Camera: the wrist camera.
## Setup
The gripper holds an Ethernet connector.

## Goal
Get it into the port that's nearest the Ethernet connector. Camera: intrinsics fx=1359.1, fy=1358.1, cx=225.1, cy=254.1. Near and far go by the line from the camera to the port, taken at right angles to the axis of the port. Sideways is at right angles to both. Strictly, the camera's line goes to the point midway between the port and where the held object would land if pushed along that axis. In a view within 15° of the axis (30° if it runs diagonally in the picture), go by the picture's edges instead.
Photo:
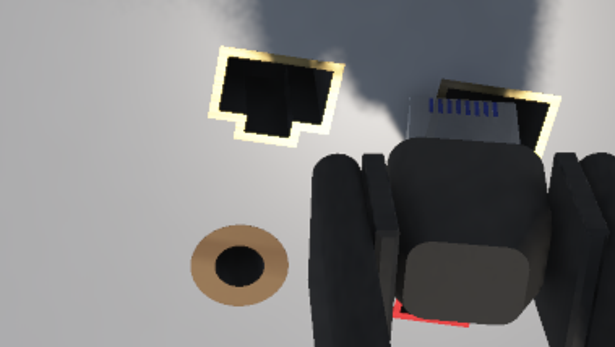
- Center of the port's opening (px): (491, 122)
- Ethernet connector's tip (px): (459, 125)
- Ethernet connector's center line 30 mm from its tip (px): (464, 268)
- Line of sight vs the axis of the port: 30.0°
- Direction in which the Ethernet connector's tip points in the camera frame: [0.13, -0.53, 0.84]
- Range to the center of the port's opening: 15.8 cm
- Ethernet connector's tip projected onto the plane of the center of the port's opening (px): (457, 119)
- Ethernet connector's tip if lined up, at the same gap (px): (493, 128)
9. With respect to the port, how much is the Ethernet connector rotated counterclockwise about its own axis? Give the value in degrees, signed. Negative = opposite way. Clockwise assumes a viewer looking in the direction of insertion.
8.5
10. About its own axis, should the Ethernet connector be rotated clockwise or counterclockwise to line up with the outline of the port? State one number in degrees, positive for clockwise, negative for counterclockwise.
8.5
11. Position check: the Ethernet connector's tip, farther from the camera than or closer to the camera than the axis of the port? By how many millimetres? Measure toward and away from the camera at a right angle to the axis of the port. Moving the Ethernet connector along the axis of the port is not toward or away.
Closer, 2 mm
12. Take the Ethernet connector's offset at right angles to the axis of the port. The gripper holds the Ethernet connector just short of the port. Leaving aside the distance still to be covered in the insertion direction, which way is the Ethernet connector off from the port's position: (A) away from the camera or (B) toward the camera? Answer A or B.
B
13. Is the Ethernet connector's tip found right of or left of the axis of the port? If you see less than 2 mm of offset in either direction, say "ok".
Left
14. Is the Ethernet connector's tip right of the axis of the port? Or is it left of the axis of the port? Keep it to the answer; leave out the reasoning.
Left
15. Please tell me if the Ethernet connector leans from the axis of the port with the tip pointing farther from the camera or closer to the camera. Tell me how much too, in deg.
Farther, 4.0°
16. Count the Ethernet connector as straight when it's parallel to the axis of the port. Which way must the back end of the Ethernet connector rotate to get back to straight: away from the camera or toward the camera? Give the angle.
Away from the camera, 4.0°
